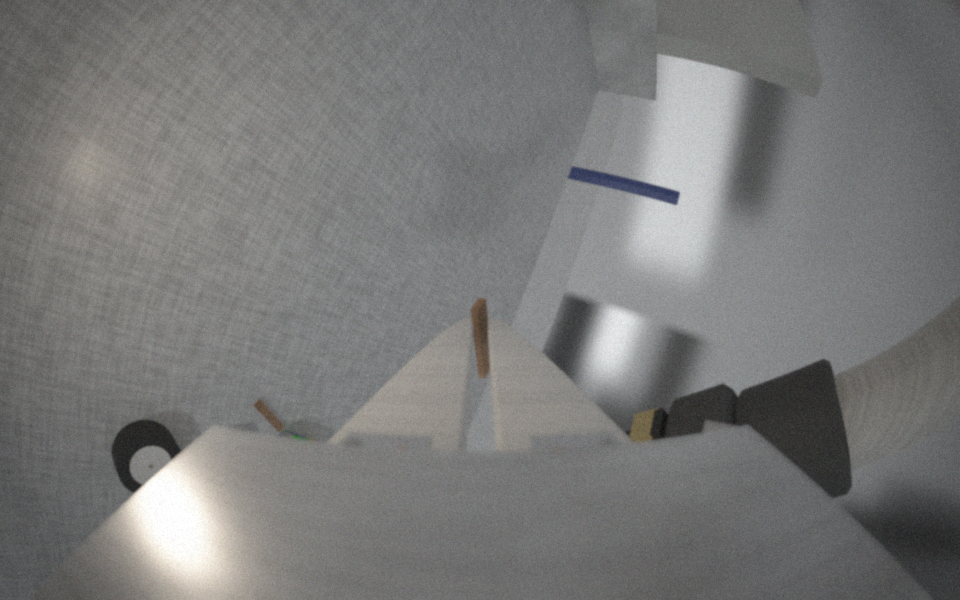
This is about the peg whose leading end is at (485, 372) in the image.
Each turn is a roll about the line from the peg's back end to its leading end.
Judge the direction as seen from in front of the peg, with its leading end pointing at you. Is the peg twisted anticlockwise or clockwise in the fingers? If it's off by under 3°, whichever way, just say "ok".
Anticlockwise
